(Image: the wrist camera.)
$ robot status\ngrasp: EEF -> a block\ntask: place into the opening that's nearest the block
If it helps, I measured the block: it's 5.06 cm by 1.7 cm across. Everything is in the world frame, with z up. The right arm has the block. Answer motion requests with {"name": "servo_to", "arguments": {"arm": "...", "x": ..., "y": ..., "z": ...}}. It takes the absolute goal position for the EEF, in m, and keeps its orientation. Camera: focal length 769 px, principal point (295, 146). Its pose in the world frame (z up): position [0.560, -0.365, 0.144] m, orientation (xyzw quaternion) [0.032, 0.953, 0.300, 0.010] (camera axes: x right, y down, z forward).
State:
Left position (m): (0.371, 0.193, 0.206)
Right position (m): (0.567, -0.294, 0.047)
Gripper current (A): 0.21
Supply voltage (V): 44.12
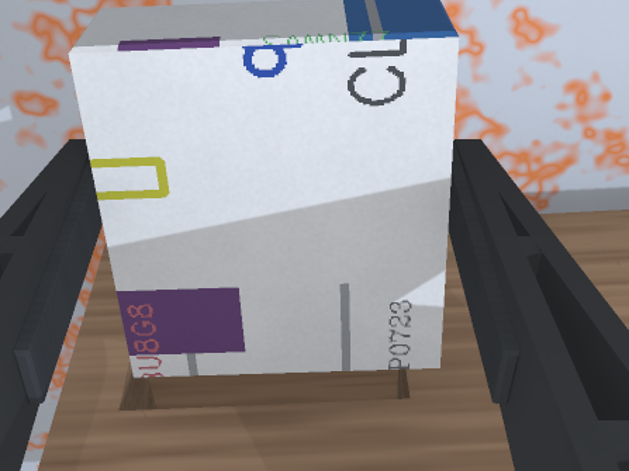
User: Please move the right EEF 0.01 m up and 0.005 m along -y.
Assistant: {"name": "servo_to", "arguments": {"arm": "right", "x": 0.567, "y": -0.299, "z": 0.057}}
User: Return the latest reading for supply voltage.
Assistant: 44.12 V
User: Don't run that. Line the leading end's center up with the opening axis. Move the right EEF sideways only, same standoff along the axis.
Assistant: {"name": "servo_to", "arguments": {"arm": "right", "x": 0.572, "y": -0.294, "z": 0.043}}
